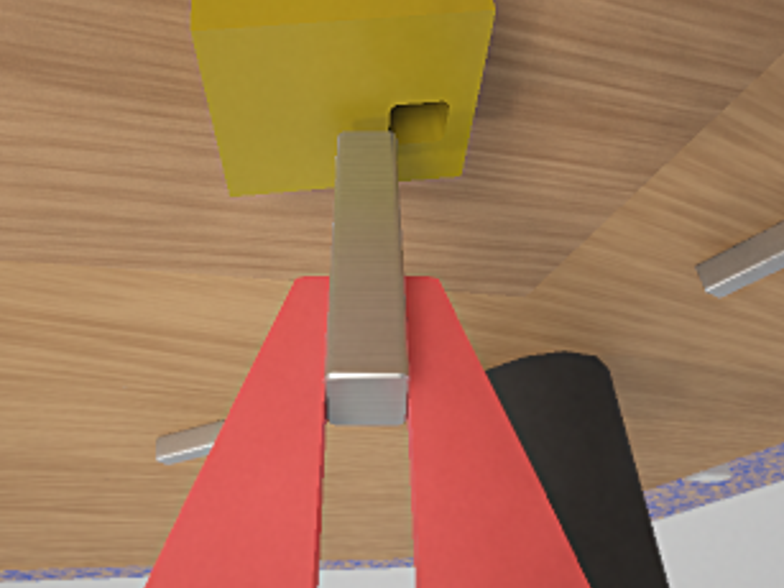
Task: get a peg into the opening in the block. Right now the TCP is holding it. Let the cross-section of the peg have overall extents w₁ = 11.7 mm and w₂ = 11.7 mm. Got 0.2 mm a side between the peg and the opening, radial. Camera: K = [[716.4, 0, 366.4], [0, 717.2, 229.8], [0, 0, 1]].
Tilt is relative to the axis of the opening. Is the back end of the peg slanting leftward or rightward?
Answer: It slants leftward.
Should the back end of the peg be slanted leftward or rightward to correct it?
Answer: It should be slanted rightward.
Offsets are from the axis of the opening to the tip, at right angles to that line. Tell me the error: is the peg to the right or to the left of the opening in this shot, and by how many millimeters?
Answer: To the left, 11.4 millimeters
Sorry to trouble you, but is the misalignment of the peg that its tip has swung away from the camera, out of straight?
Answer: Yes
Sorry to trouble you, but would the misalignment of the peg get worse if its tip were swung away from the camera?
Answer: Yes
